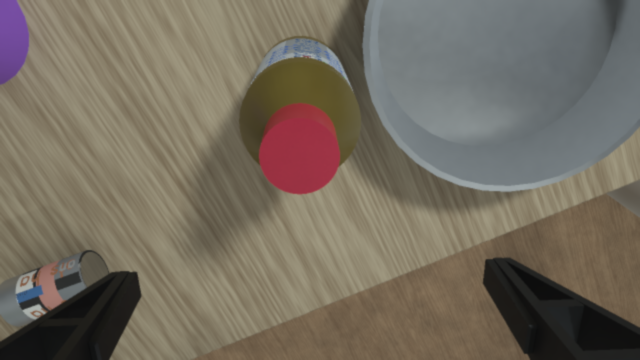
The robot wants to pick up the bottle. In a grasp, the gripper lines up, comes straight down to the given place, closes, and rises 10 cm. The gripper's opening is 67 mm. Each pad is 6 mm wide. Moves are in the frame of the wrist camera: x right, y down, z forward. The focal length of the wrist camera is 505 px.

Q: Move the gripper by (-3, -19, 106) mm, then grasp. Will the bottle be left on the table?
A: Yes
